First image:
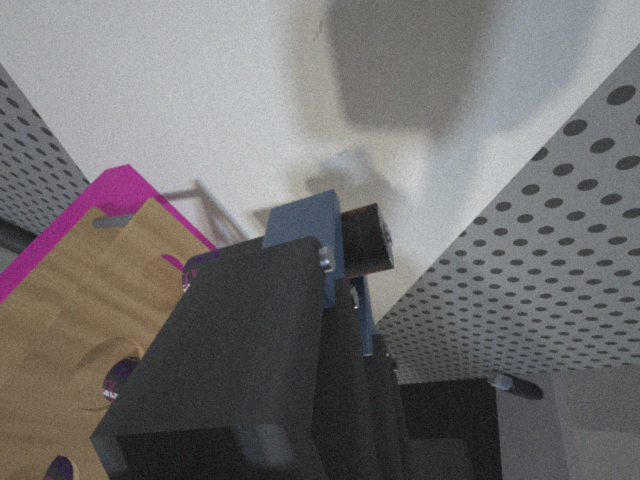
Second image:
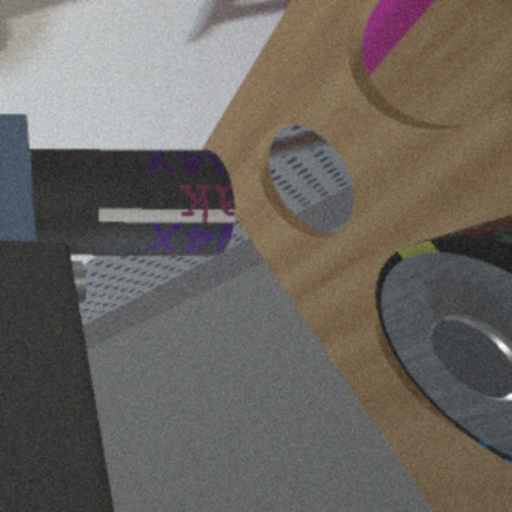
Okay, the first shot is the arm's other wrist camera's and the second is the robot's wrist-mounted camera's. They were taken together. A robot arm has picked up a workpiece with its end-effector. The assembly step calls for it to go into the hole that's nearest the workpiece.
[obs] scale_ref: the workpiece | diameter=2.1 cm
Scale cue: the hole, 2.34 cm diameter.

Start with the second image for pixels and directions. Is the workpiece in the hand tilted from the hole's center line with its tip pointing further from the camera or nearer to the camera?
nearer
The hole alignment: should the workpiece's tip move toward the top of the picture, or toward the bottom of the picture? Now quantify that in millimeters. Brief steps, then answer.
Tip at (209, 201), hole at (300, 179)
Gap along the axis ≈ 20.4 mm
Pushed straight in, it lands at (296, 179)
Its miss has a component of 1.1 px toward the top of the picture
Scale that way ≈ 5.1 px/mm
Offset = 1.1 / 5.1 = 0.2 mm
Answer: down, 0.2 mm
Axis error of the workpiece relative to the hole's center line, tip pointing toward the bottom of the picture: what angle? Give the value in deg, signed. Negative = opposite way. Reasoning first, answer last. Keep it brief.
Tip at (209, 201)
30 mm back along its center line: (60, 201)
If it were straight, that would be at (70, 237)
The difference has a component of 38.6 px toward the top of the picture
At about 5.27 px/mm, that's 38.6 / 5.27 = 7.3 mm
Its tail end leans asin(7.3 / 30) = 14° that way, so its tip points toward the bottom of the picture
Answer: 14
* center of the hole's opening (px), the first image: (167, 282)
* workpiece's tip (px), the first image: (202, 282)
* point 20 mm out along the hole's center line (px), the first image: (202, 284)
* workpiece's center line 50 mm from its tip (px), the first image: (325, 250)
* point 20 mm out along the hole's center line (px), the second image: (214, 201)
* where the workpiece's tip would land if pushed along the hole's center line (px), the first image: (167, 280)
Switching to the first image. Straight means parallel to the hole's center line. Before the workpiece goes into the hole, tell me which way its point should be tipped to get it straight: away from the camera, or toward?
Away
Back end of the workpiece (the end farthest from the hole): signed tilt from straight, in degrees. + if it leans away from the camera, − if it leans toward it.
7°
